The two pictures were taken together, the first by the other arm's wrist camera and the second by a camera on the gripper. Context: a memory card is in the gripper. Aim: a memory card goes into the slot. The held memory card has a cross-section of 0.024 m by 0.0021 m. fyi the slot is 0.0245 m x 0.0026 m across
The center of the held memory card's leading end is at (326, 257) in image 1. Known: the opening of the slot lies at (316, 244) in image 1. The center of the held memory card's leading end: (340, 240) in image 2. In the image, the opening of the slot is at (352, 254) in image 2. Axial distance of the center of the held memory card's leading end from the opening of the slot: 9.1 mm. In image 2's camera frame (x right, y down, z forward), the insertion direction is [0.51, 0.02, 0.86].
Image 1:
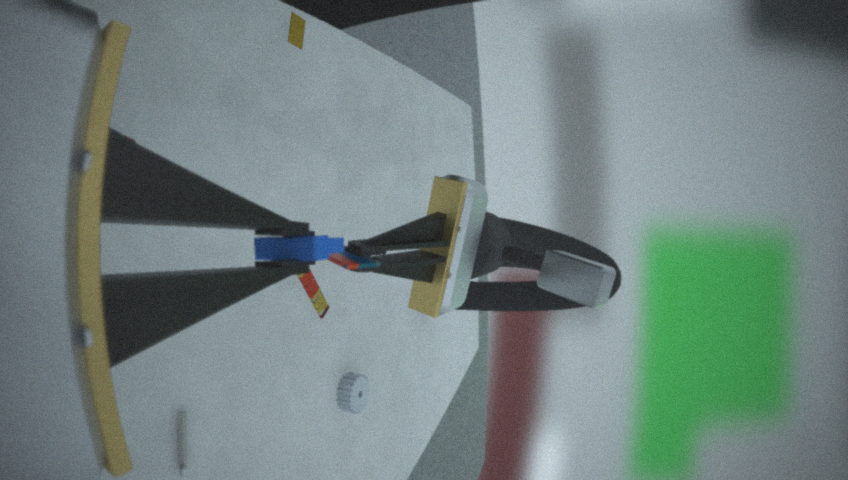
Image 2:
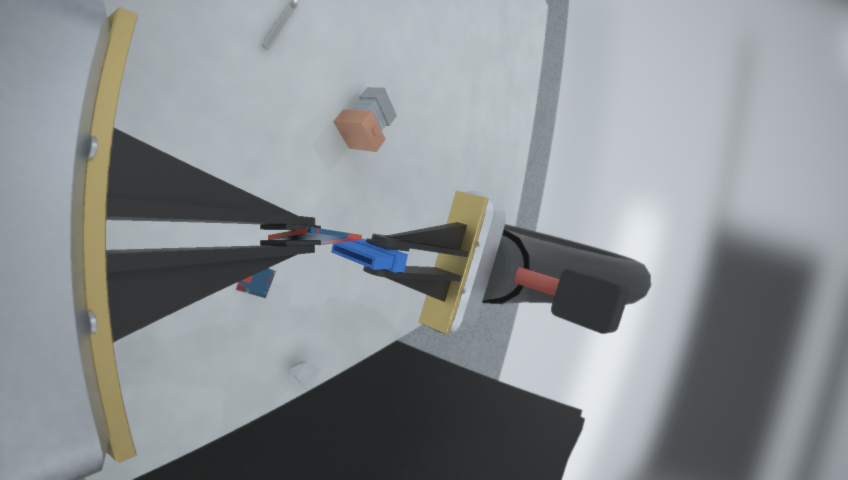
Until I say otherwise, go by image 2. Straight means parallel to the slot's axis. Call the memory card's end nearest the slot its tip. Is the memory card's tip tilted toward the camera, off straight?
No.
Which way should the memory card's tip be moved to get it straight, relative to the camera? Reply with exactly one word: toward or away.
toward
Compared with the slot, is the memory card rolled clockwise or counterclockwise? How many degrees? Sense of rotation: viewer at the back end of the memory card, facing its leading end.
Counterclockwise, 22°
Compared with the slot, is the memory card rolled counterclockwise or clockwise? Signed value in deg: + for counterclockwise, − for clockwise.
22
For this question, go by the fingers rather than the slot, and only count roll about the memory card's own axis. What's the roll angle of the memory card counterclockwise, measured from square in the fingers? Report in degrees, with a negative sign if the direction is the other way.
7
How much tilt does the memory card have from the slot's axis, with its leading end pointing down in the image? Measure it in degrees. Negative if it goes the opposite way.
3
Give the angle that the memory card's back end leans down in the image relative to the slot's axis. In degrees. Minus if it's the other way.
-3
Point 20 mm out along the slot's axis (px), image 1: (339, 241)
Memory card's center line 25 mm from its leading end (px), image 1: (355, 256)
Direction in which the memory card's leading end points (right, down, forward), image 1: [-0.38, -0.01, -0.93]
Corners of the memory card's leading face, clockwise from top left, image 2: (319, 241), (362, 234), (362, 239), (319, 245)
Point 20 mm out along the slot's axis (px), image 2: (321, 254)
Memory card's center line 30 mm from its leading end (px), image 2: (292, 234)
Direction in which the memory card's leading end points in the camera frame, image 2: [0.44, 0.07, 0.90]
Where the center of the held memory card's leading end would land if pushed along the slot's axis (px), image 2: (353, 240)
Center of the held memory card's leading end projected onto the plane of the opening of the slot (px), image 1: (315, 259)
